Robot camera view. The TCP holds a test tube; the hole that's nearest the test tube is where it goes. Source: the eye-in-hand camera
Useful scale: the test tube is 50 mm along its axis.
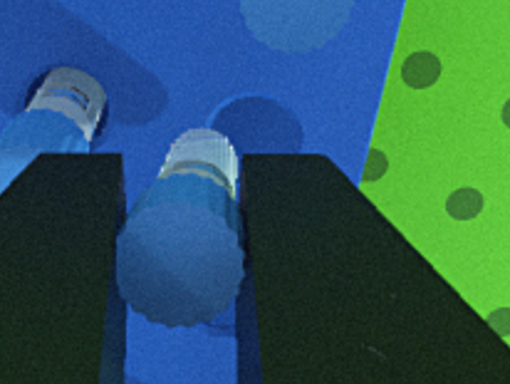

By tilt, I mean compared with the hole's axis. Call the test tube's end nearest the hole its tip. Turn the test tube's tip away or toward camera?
toward

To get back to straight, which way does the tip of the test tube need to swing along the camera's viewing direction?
Toward the camera

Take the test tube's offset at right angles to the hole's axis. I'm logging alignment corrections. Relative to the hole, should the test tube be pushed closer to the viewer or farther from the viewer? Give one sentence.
It should be pushed closer to the viewer.

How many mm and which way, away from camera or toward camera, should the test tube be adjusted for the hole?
0.9 mm toward the camera.

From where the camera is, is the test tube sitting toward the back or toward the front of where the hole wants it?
back

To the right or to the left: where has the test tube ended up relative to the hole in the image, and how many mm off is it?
To the left, 7.0 mm
